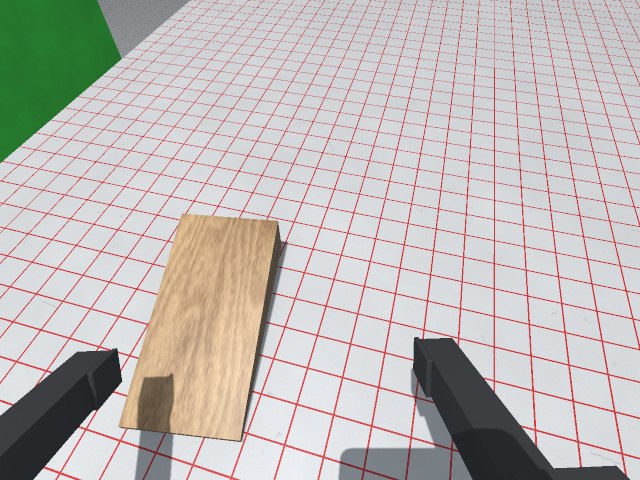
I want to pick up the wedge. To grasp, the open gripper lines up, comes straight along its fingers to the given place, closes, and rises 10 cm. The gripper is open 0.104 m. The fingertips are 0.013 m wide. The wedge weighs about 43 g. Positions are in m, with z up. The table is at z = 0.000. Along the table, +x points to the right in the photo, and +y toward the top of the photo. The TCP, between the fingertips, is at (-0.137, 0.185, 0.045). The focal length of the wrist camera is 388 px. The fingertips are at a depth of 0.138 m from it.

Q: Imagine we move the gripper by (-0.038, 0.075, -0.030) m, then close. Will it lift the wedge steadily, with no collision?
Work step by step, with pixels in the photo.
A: Open fingertips: (117, 246) and (311, 239)
Their height above the table: 0.015 m
Way in: clear.
The fingers overlap it by 0.014 m from their tips.
Width at the pads: 0.053 m
Once gripped, the pads press on it about 5° from head-on.
Weight: about 43 g
Center of mass: (217, 293)
The pads can hold that.
Answer: Yes

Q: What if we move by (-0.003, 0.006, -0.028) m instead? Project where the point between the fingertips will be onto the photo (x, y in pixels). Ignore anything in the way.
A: (268, 370)

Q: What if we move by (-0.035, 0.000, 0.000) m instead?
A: (169, 359)

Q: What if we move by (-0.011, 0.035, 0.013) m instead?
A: (244, 257)

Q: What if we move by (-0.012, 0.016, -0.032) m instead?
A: (252, 350)
